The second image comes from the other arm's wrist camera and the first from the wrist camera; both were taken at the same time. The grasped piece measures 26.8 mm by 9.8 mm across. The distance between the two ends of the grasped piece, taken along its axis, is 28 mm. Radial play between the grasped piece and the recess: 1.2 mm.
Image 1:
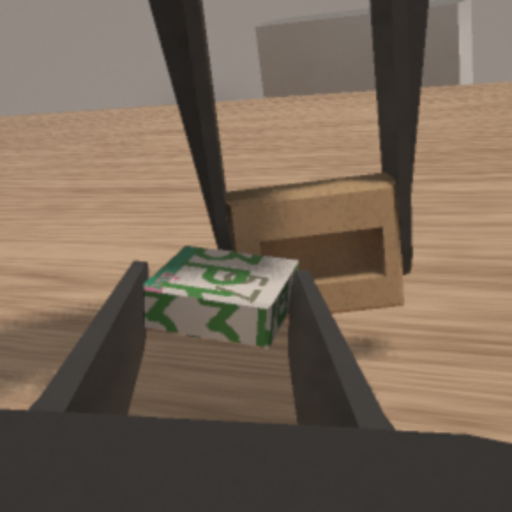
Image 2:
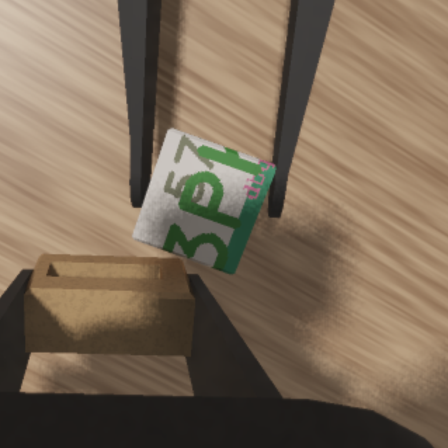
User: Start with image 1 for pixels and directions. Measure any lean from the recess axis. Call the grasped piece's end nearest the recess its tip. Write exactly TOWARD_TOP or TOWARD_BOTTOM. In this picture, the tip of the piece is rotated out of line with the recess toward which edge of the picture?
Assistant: TOWARD_TOP
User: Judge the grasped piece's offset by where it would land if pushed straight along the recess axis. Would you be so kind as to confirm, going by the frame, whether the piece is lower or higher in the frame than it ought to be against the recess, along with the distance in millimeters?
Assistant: Lower, 1.8 mm
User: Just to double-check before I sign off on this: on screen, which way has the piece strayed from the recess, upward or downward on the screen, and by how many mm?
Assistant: Downward, 1.8 mm
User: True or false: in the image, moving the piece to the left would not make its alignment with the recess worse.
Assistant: False
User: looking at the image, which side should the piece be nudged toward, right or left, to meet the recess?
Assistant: right
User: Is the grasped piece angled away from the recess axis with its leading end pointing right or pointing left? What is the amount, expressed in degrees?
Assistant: 15.7° right
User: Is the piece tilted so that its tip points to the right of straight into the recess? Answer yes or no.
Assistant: yes
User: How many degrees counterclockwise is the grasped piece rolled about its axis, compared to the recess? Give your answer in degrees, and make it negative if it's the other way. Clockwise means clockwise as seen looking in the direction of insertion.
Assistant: -10.5
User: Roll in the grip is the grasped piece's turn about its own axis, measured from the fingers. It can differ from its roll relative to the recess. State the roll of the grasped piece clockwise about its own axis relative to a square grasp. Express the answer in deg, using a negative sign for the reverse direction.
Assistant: -0.8
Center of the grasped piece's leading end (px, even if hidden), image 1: [241, 271]
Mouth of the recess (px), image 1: [323, 259]
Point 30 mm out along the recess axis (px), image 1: [339, 295]
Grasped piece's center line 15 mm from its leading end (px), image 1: [222, 295]
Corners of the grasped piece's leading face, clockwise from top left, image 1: [189, 247], [296, 262], [293, 296], [188, 280]
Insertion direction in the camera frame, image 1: [0.00, -0.29, 0.96]
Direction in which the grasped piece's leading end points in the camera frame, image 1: [0.27, -0.36, 0.89]
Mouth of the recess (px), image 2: [105, 270]
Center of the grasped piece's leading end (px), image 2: [183, 254]
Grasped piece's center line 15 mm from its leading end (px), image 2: [204, 197]
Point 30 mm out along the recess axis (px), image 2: [108, 149]
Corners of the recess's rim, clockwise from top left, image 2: [50, 261], [160, 265], [163, 279], [45, 276]
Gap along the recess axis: 5.1 mm
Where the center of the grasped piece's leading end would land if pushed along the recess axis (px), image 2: [182, 273]
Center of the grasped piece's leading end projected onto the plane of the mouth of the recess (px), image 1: [240, 266]
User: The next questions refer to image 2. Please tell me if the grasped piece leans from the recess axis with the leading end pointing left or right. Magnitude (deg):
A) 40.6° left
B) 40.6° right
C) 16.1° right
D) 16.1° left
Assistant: D
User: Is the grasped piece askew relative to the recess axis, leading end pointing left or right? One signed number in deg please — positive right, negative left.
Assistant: -16.1
